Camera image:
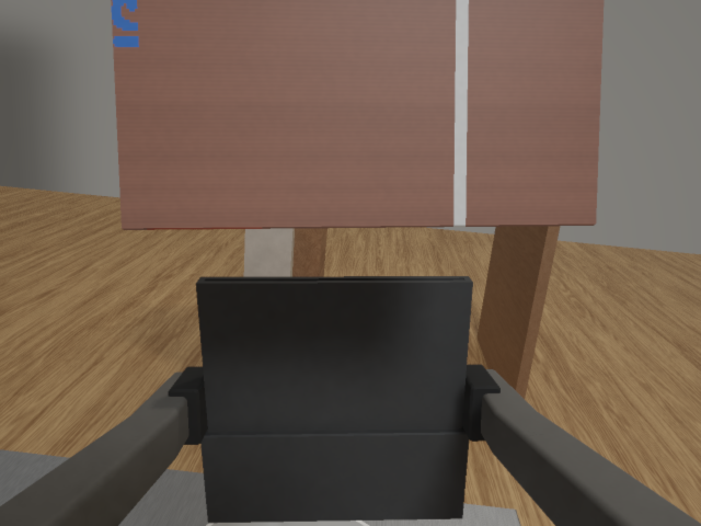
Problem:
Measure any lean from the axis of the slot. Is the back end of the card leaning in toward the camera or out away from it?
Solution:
away
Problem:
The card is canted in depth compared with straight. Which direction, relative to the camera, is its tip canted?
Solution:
Toward the camera
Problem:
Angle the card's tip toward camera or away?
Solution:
away
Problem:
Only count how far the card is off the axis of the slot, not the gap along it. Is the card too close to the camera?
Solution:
Yes.
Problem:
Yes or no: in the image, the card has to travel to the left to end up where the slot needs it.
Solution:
Yes
